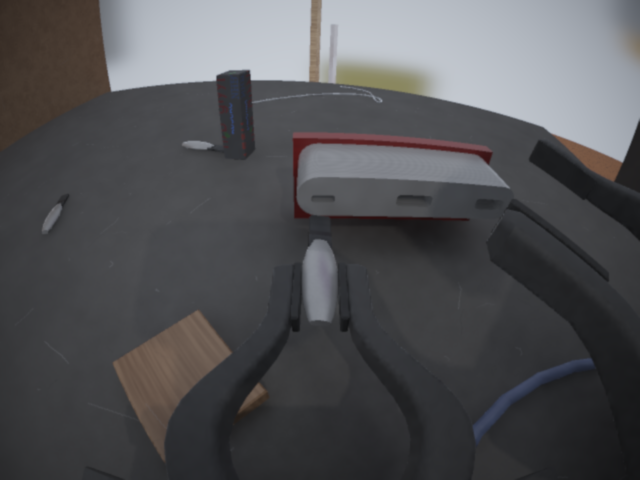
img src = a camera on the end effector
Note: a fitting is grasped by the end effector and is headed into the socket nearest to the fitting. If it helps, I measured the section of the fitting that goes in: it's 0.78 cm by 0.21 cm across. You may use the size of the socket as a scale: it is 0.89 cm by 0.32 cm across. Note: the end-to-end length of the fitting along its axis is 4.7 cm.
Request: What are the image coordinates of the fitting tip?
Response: (320, 217)
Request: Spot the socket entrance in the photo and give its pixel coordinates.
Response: (323, 198)
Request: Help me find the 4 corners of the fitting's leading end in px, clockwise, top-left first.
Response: (311, 214), (329, 216), (328, 220), (310, 218)
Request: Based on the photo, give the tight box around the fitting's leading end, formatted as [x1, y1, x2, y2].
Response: [310, 214, 329, 220]
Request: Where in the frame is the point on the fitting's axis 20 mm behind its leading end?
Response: (320, 254)
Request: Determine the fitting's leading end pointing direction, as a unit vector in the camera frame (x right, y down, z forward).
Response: [0.00, -0.65, 0.76]
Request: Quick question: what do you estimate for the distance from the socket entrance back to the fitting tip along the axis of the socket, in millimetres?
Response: 5.7
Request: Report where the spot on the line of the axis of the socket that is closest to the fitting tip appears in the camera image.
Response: (323, 207)
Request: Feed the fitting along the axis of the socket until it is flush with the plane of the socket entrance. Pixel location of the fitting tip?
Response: (319, 208)
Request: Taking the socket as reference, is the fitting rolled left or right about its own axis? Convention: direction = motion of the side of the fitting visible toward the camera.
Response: right
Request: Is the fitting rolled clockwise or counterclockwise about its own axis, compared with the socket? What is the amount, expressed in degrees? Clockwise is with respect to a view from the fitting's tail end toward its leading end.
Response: 7° clockwise
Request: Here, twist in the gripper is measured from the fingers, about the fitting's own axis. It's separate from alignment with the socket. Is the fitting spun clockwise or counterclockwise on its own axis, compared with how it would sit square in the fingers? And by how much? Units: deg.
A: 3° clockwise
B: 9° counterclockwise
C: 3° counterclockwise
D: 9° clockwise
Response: D
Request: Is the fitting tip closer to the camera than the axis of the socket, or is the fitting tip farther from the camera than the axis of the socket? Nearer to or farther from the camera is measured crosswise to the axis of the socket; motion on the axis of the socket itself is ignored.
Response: farther
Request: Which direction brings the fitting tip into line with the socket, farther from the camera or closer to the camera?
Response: closer
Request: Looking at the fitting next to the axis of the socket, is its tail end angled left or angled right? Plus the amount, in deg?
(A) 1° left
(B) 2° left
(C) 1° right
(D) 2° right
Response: B
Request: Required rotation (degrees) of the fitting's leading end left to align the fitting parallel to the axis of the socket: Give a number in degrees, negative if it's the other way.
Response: 2
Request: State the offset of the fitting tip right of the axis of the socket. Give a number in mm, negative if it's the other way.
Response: -1.7
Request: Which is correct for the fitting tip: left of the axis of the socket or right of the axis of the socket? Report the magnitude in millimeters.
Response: 1.7 mm left
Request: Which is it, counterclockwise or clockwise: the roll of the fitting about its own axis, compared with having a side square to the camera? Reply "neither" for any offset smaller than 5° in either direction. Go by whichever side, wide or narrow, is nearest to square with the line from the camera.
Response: clockwise
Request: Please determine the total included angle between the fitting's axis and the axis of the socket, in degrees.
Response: 2
